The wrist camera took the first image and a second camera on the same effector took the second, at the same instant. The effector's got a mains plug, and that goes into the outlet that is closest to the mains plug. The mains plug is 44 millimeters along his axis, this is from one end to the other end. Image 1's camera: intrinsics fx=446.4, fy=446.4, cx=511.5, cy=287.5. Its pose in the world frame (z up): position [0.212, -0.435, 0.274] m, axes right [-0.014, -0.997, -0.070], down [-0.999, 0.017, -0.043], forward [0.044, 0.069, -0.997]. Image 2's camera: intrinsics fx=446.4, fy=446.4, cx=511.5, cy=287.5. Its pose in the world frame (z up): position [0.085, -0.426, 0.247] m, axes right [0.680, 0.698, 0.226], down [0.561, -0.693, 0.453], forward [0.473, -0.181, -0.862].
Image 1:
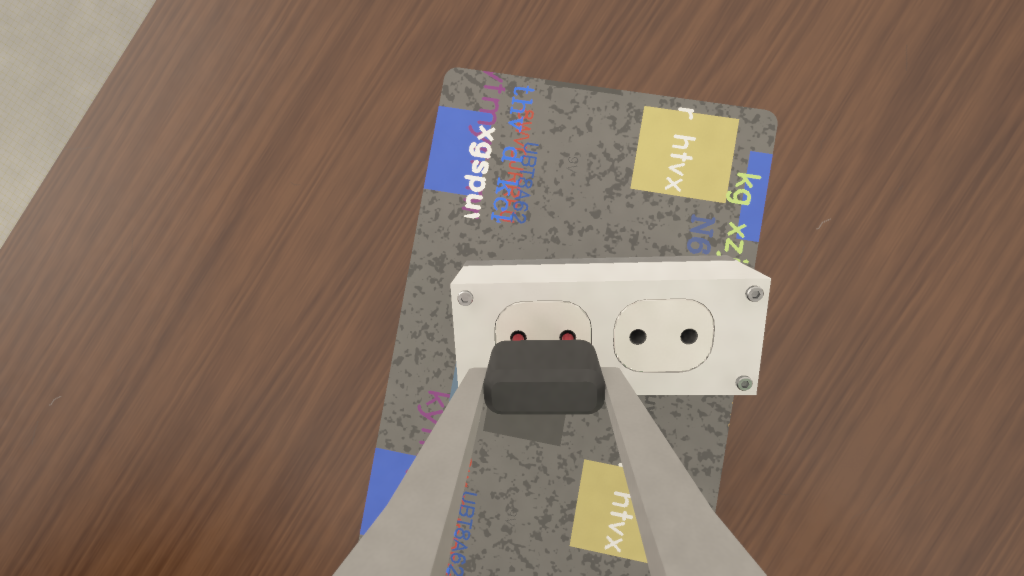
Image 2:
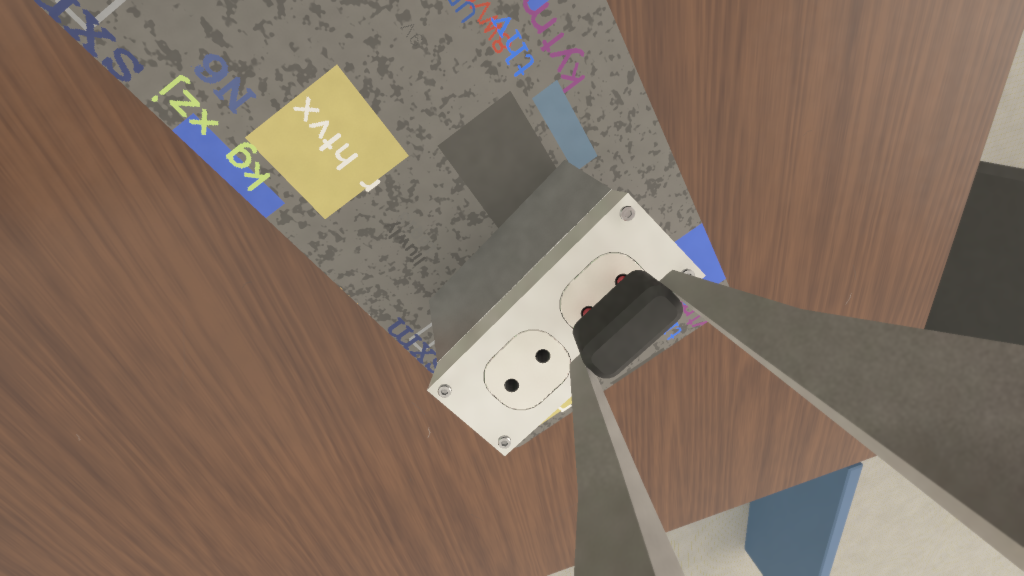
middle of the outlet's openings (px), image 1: (542, 337)
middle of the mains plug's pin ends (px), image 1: (542, 338)
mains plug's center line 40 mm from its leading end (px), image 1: (543, 389)
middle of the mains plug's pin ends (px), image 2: (605, 297)
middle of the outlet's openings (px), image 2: (605, 297)
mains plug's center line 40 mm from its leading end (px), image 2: (630, 331)
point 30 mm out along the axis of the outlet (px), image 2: (623, 321)
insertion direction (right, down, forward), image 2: [0.00, -0.25, 0.97]
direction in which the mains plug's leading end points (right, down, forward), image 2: [0.00, -0.26, 0.97]
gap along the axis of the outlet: 0 mm
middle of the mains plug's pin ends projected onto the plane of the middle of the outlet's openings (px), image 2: (605, 297)
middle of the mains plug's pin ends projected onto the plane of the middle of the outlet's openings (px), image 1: (542, 338)
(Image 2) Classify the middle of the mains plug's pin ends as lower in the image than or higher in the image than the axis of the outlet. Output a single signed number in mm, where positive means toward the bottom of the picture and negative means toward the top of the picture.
0
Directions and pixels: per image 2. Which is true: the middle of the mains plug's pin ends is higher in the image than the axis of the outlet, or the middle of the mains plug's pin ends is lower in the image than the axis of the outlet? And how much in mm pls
0 mm
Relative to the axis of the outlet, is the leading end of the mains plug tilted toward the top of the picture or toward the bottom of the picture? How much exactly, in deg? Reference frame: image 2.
up, 0.2°
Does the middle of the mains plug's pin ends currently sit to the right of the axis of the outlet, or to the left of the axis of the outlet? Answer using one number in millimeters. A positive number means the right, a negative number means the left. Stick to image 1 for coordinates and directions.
0
